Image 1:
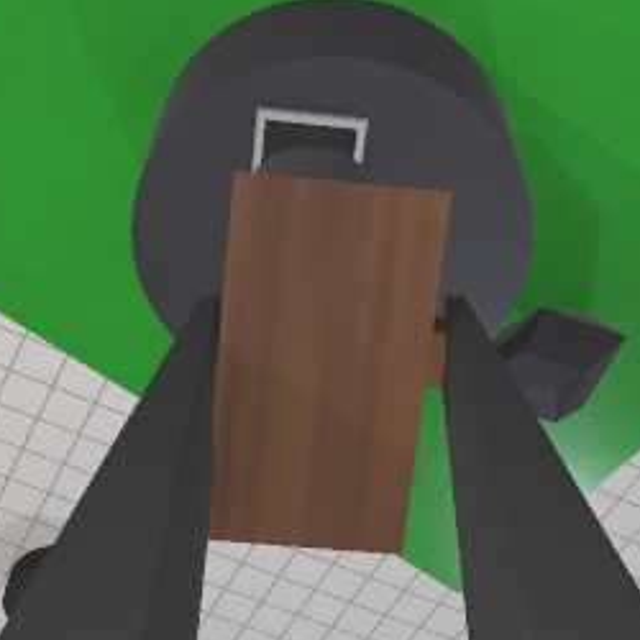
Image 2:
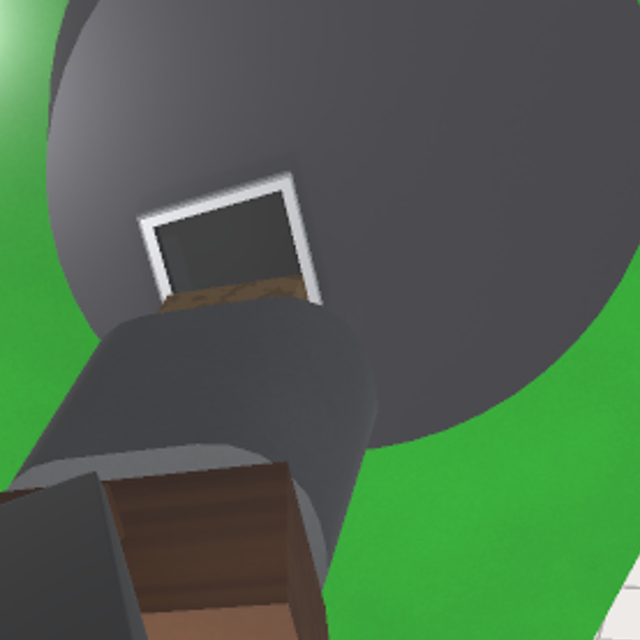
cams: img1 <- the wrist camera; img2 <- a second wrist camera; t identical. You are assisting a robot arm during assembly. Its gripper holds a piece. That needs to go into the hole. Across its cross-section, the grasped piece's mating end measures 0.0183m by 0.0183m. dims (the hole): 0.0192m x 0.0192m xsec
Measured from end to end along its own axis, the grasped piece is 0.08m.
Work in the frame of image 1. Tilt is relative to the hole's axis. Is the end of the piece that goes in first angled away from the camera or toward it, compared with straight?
away
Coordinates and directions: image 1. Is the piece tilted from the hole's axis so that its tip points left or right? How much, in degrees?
2° left
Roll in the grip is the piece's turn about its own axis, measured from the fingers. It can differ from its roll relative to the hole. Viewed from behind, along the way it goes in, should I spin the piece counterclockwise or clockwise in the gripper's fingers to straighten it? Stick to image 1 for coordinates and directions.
counterclockwise
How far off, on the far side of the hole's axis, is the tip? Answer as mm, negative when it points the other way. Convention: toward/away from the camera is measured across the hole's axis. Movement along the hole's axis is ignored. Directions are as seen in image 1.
0
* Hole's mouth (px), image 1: (306, 165)
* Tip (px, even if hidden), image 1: (305, 233)
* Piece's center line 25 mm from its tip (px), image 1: (309, 265)
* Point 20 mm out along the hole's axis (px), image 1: (304, 211)
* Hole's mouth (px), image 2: (233, 269)
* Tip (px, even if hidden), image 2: (252, 344)
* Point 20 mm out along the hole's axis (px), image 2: (245, 322)
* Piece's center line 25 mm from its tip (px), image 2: (208, 439)
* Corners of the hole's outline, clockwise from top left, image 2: (152, 226), (281, 189), (310, 309), (186, 344)
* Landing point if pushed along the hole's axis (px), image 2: (233, 267)
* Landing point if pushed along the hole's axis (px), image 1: (308, 166)
